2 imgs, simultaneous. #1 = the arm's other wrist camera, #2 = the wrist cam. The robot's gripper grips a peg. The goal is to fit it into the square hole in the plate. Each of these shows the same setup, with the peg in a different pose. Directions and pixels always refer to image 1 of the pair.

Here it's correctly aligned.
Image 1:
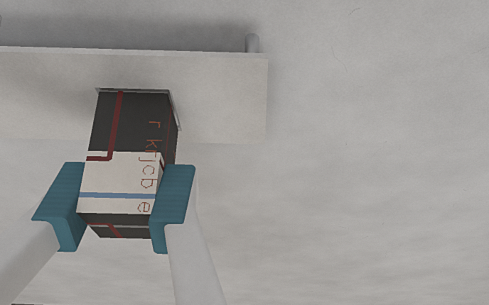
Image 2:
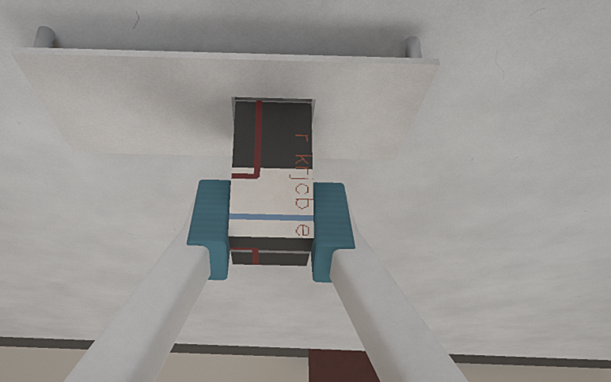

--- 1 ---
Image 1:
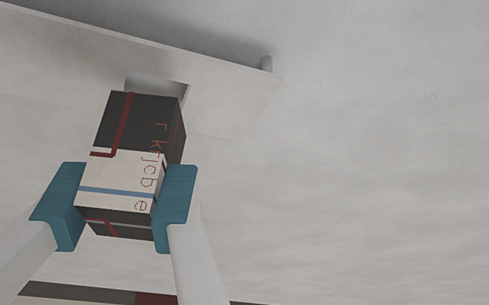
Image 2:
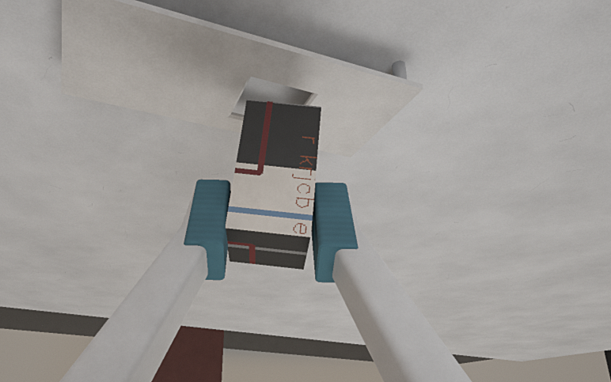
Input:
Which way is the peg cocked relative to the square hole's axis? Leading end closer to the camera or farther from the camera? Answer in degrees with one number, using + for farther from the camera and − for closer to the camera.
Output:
3
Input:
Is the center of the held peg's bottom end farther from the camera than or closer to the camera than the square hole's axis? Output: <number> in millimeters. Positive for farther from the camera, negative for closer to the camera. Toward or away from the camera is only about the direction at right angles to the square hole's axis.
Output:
-15
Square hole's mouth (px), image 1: [153, 95]
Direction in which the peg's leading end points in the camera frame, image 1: [0.11, -0.89, 0.44]

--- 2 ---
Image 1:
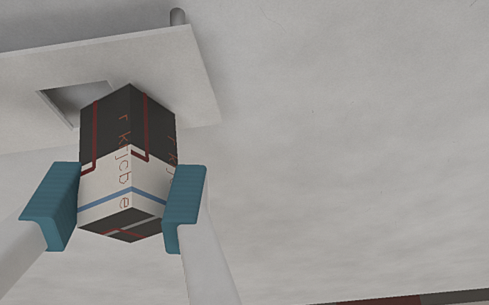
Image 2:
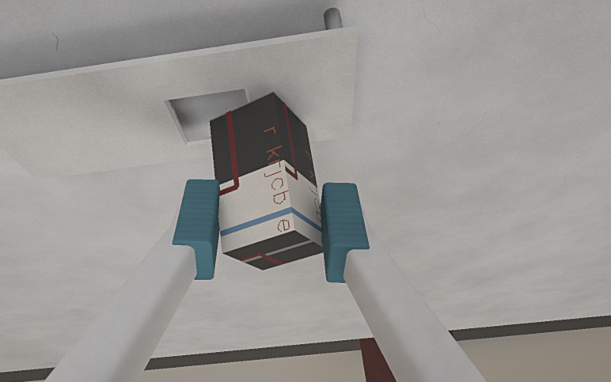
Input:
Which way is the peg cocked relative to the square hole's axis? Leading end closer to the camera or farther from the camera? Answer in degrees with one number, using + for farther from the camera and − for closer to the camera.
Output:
-1
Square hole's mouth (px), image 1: [88, 107]
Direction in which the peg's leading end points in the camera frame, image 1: [-0.13, -0.92, 0.37]

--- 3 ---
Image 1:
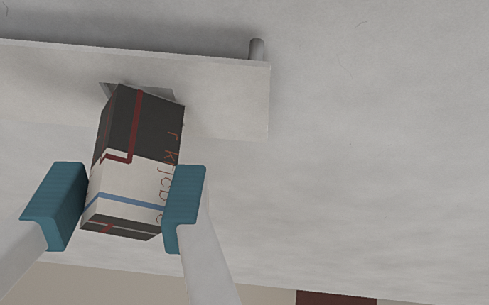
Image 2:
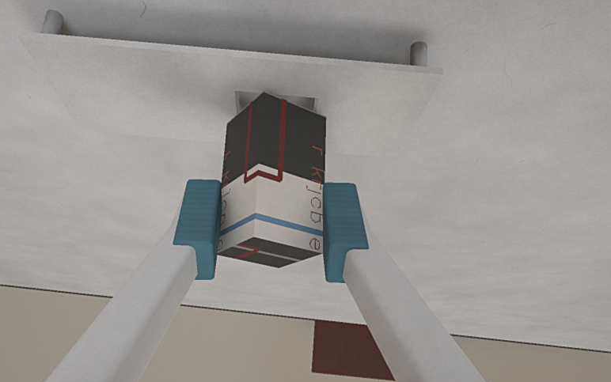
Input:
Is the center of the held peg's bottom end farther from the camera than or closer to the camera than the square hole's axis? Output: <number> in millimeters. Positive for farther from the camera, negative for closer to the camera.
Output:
-2
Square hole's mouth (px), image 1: [144, 105]
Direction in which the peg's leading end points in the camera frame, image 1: [0.05, -0.95, 0.31]

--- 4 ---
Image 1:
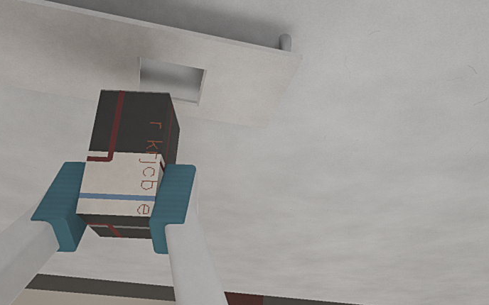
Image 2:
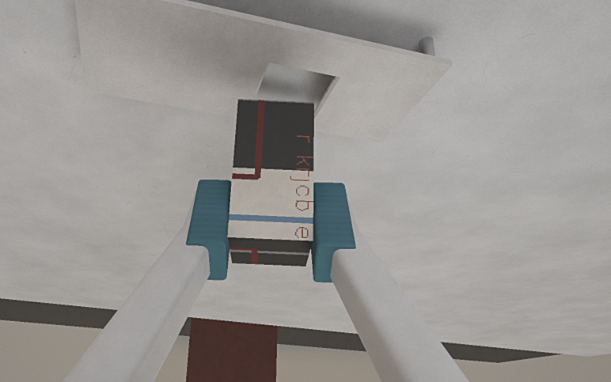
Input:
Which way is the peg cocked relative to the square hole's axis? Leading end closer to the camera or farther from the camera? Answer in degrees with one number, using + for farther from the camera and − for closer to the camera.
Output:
0
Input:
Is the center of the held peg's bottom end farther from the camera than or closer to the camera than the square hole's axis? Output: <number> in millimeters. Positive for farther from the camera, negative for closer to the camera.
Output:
-8
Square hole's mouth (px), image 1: [170, 83]
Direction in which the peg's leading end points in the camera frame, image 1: [0.04, -0.93, 0.36]
